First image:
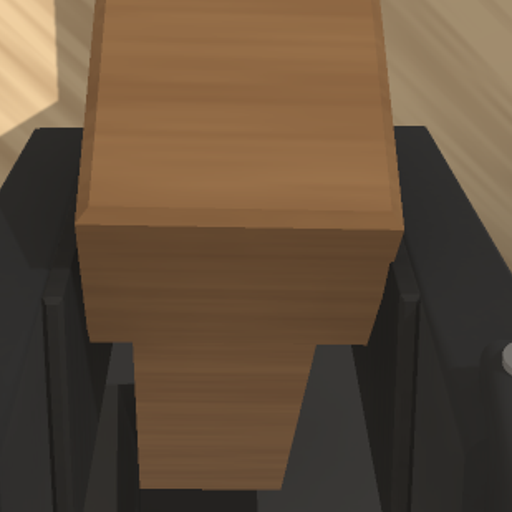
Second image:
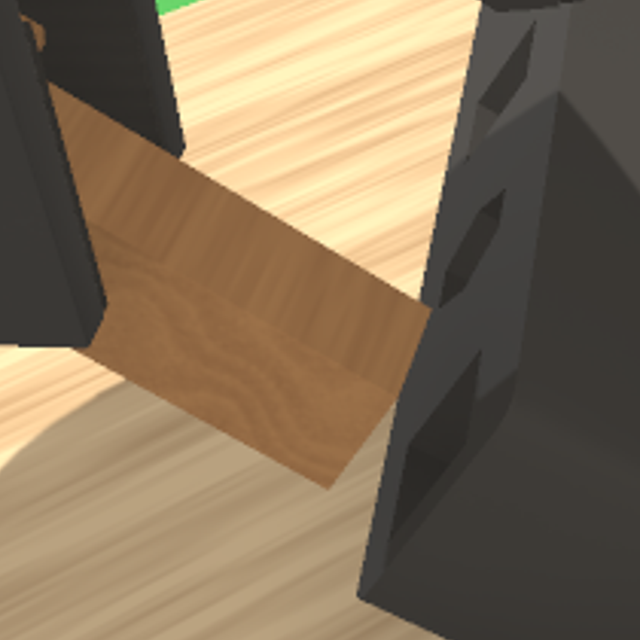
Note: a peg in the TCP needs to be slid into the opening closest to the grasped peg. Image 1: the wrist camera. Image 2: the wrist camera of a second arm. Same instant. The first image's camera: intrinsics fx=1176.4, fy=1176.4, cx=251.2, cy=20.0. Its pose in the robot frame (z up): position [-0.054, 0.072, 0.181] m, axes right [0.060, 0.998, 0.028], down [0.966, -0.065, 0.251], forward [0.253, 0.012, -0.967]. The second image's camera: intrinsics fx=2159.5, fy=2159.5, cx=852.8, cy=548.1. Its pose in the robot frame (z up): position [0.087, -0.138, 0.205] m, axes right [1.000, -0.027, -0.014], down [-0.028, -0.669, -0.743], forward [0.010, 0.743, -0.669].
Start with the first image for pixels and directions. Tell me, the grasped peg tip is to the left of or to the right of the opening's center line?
right
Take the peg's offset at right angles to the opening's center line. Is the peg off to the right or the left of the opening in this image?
The right
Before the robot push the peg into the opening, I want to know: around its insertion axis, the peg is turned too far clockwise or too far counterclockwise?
Too far clockwise
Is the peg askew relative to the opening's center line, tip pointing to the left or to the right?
left
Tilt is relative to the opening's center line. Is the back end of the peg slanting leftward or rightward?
It slants rightward.
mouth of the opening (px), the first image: [185, 446]
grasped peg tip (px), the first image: [211, 419]
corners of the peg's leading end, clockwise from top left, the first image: [146, 353], [276, 355], [280, 489], [140, 488]
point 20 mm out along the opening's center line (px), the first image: [173, 391]
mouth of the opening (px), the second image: [435, 444]
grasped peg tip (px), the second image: [380, 399]
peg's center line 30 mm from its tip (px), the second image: [148, 266]
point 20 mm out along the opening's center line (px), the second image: [281, 366]
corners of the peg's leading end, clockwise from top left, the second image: [431, 309], [397, 397], [328, 490], [364, 400]
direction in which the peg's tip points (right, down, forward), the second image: [0.81, 0.48, 0.34]
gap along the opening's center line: 7.5 mm
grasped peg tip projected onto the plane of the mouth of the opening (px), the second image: [436, 427]
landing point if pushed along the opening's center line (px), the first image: [214, 439]
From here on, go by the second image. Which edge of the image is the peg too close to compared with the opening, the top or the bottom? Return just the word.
top
